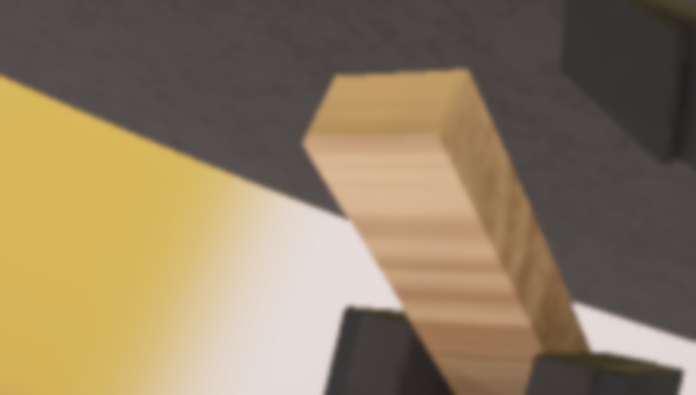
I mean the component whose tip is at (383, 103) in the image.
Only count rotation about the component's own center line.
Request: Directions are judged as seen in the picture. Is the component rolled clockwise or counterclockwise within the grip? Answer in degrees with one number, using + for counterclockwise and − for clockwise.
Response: +11
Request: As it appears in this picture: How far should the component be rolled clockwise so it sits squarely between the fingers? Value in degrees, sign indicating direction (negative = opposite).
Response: +11
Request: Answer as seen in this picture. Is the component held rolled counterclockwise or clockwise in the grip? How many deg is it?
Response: 11° counterclockwise
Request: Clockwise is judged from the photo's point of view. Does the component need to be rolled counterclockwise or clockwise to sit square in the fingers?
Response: clockwise
